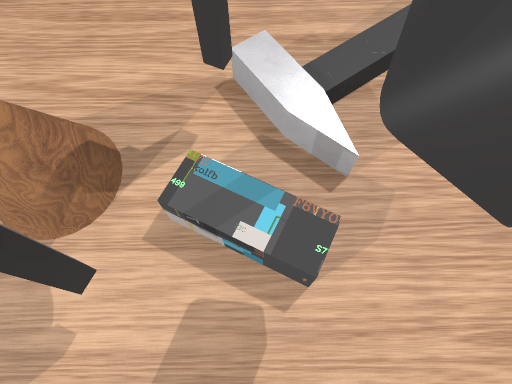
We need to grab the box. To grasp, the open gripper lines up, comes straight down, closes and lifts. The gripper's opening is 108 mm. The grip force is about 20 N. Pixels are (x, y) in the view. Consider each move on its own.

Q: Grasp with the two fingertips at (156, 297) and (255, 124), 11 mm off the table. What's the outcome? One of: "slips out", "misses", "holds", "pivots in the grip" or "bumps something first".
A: holds

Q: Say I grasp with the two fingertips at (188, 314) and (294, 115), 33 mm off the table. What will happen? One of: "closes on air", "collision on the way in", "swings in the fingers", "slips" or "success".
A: closes on air

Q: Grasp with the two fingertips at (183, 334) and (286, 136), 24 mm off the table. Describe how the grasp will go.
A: It's held firmly, and lifts cleanly.
